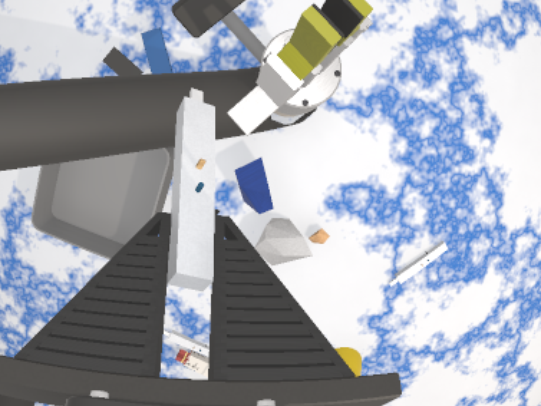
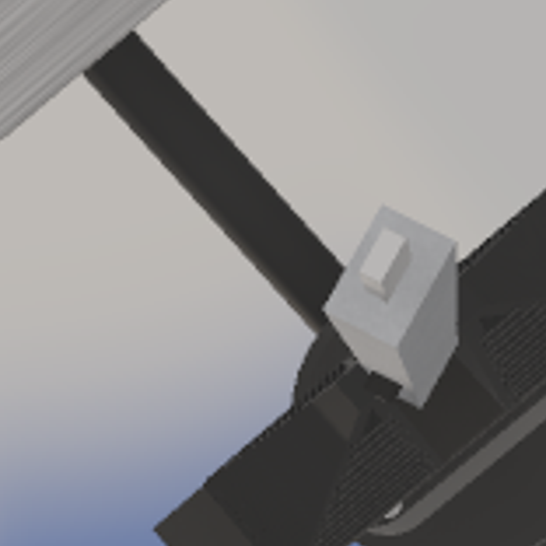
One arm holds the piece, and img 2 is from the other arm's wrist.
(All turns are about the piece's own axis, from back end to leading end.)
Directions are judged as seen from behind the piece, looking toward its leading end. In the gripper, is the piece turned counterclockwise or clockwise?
clockwise
